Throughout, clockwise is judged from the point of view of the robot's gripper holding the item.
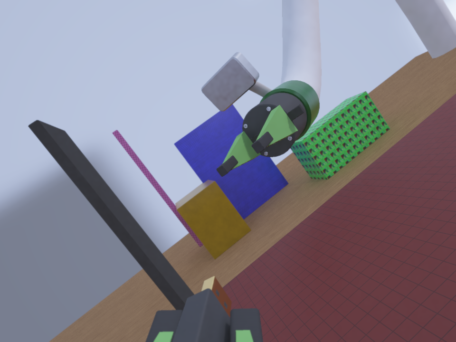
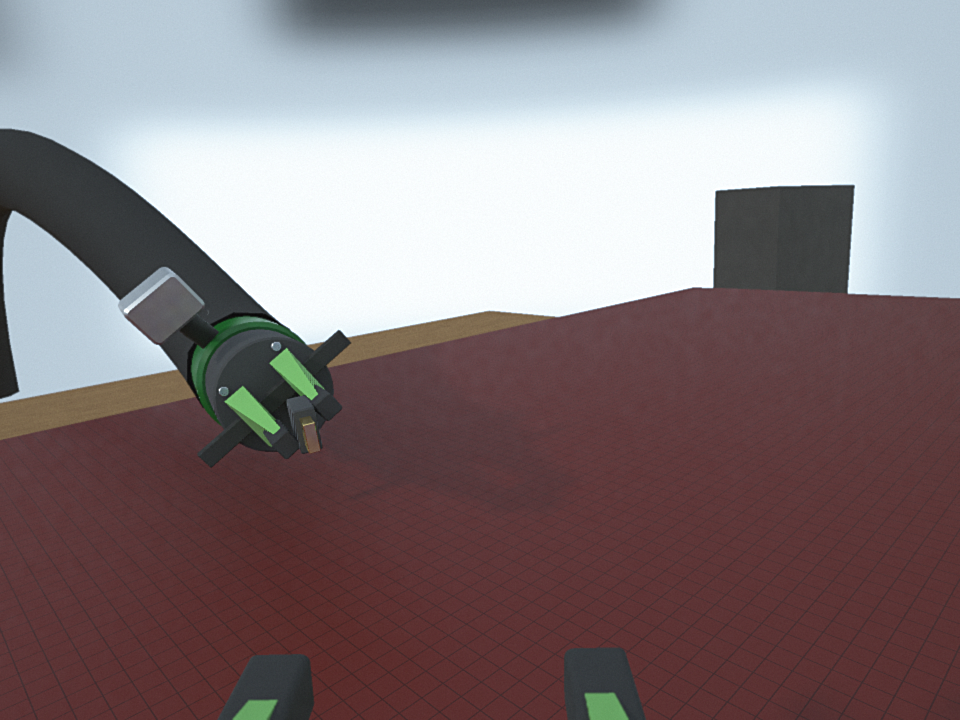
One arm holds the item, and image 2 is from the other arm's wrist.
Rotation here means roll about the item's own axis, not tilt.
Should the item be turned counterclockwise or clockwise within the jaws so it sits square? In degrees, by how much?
Clockwise, 29°
